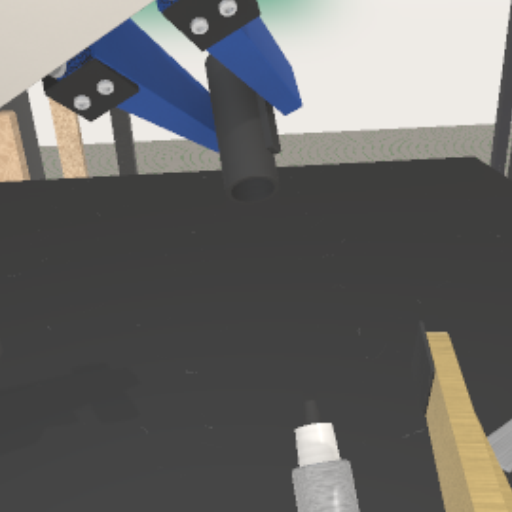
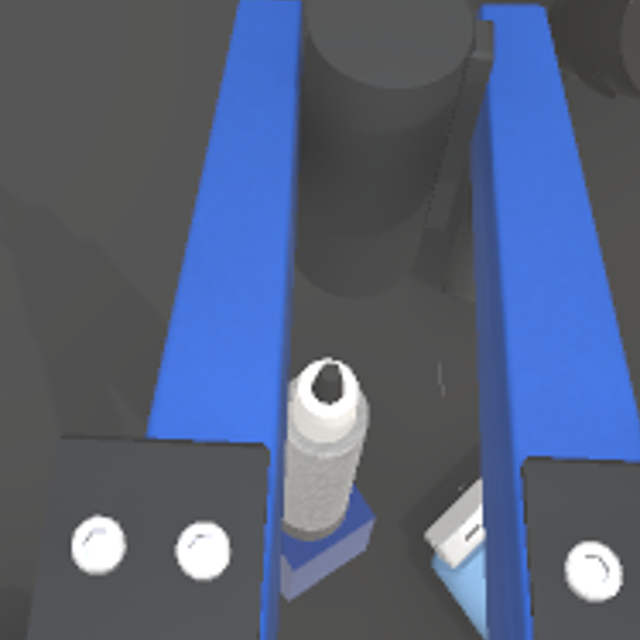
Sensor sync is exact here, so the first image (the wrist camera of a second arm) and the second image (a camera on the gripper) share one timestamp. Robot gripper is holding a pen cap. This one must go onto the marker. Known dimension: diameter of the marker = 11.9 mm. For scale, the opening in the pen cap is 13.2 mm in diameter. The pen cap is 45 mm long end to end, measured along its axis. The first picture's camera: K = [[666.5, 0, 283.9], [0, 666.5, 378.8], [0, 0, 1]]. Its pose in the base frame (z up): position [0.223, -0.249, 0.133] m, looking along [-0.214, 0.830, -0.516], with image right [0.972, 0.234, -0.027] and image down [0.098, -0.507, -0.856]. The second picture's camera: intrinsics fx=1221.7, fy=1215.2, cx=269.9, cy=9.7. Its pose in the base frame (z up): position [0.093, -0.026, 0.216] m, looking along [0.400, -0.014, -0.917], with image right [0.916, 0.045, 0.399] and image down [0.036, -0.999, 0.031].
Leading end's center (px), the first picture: (252, 190)
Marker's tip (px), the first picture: (308, 401)
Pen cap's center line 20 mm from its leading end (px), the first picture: (242, 132)
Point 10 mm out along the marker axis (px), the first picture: (303, 368)
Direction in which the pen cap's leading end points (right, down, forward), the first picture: [0.17, 0.96, -0.23]
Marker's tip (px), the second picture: (330, 371)
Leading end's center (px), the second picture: (352, 240)
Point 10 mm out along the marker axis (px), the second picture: (335, 348)
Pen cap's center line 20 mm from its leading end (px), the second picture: (366, 156)
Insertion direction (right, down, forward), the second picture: [-0.03, 0.63, 0.78]
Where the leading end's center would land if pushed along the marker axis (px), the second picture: (320, 425)
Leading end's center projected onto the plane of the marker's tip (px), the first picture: (289, 399)
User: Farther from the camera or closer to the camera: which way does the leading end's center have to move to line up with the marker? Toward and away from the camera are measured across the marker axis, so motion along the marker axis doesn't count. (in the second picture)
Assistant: Farther
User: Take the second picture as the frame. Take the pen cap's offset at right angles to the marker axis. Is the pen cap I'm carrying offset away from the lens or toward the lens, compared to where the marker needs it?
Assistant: It's offset toward the lens.
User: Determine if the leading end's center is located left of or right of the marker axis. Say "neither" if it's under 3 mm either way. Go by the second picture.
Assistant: neither
